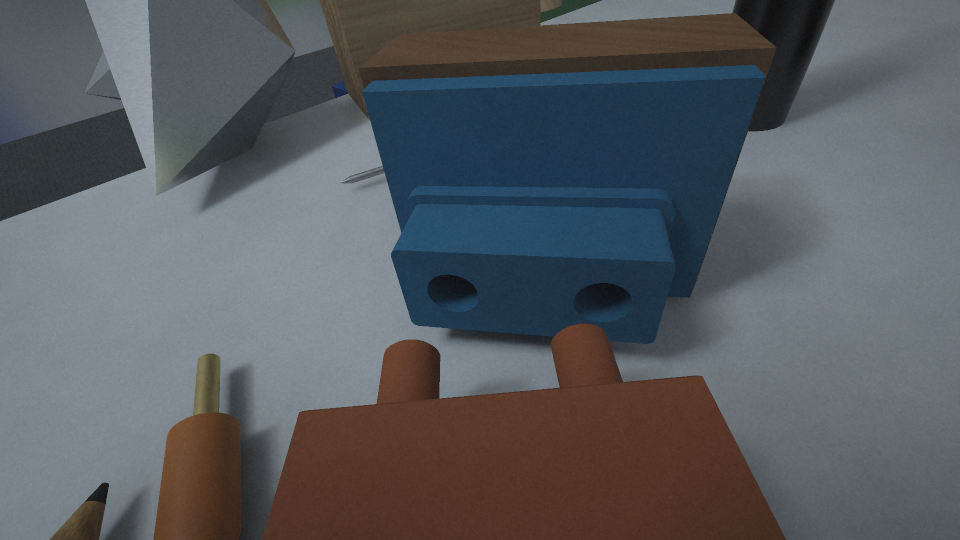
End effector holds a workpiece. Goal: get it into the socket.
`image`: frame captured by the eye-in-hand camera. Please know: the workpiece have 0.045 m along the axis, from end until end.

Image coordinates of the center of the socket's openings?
x=525, y=298
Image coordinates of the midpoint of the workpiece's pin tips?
x=495, y=346
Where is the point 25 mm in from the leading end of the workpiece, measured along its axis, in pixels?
x=511, y=524
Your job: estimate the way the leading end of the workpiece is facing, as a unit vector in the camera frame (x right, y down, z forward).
[-0.05, -0.68, 0.73]
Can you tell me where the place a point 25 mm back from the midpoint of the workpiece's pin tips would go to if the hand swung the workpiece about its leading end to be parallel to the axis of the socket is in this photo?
x=461, y=520
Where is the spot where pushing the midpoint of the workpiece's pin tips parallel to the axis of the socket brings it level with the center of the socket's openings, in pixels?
x=504, y=297
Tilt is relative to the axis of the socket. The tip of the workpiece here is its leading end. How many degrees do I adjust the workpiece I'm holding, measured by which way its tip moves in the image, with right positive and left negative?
13.2°
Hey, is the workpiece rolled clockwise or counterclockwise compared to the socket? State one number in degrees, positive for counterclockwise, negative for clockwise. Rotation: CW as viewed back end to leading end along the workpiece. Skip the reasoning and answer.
-1.0
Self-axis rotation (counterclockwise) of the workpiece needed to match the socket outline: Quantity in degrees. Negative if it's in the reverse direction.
1.0
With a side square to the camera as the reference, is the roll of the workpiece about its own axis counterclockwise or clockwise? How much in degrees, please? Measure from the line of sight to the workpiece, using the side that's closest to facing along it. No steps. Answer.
0.0°
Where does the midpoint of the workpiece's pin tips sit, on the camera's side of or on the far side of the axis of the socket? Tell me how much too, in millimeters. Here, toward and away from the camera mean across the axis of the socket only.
Far side, 0.5 mm
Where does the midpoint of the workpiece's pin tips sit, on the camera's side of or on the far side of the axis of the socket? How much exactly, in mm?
Far side, 0.5 mm
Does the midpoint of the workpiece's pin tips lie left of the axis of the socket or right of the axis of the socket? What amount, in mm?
Left, 3.6 mm
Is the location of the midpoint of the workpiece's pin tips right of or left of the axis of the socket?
Left
